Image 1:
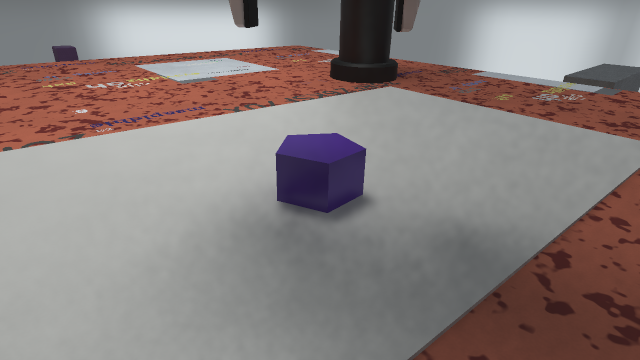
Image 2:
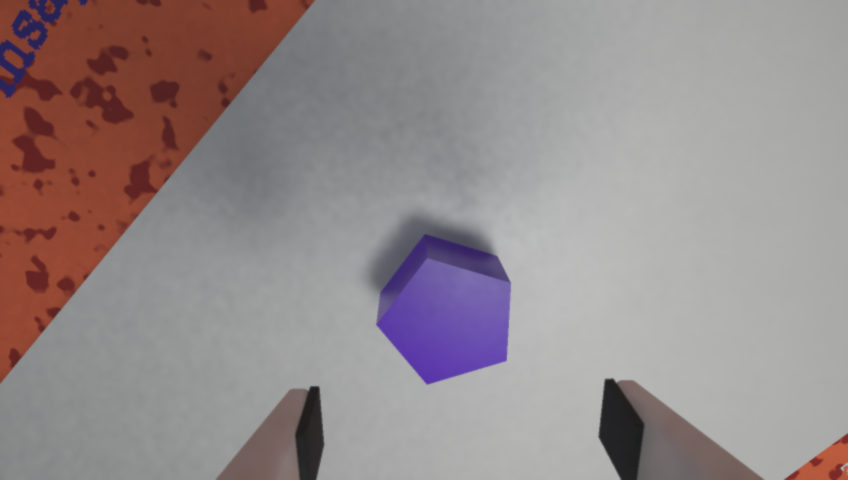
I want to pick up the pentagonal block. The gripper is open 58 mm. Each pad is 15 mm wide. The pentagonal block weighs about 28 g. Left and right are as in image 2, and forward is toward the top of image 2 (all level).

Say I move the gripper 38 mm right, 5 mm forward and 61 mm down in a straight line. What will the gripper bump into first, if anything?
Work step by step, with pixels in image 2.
Path of the gripper's tip: [462, 411] to [561, 277]
Height above the table: 78 mm to 17 mm
After 63 mm, a finger hits the pentagonal block at [456, 311].
Answer: The pentagonal block
